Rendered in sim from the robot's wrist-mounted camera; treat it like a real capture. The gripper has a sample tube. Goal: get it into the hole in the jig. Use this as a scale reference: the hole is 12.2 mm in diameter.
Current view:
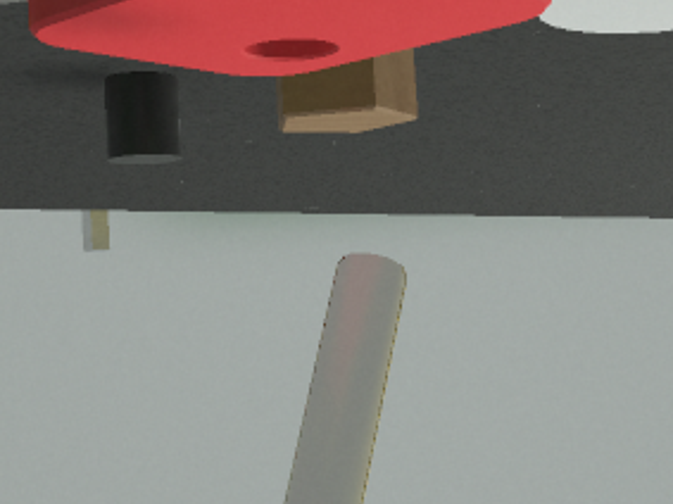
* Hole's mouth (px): (290,50)
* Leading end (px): (373,266)
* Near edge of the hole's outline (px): (288,40)
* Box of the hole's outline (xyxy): [244, 39, 336, 60]
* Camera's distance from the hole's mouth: 15.9 cm
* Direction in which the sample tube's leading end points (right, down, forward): [0.17, -0.91, 0.39]
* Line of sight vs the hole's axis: 77°
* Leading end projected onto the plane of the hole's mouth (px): (359,46)
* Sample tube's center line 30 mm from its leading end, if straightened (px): (388,496)

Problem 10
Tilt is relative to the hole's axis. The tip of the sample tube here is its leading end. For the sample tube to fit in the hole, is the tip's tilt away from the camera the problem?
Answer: Yes

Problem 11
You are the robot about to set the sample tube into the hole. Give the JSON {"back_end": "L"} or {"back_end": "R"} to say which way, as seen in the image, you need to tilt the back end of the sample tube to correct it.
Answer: {"back_end": "R"}
